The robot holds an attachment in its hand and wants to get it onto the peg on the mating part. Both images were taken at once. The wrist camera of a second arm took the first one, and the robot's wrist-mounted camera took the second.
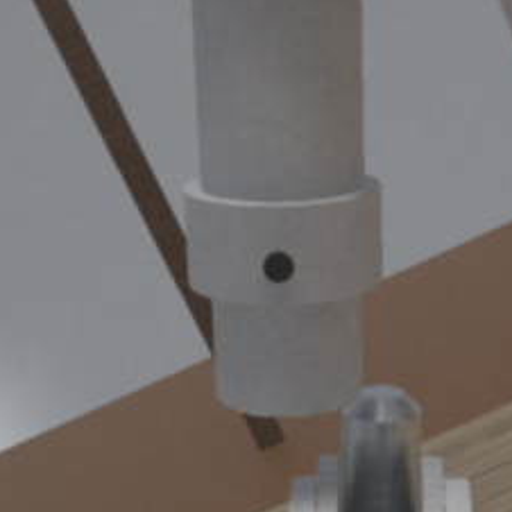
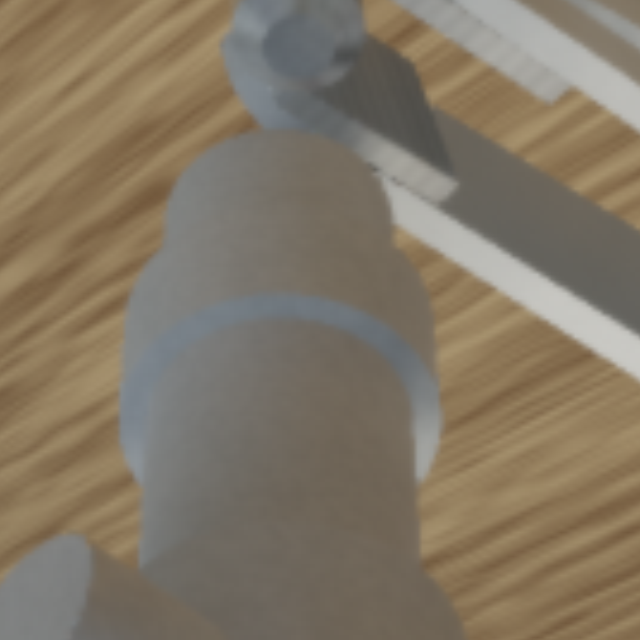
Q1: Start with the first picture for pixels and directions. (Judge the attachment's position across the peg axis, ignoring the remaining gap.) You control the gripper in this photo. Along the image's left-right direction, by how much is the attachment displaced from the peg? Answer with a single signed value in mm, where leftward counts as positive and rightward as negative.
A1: +9.8 mm

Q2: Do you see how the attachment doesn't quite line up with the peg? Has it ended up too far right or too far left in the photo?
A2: It's ended up too far left.

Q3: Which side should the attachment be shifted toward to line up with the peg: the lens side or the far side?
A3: the far side

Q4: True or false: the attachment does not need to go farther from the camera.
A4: False

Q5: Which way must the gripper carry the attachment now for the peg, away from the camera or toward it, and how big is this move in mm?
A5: Away from the camera, 6.9 mm.
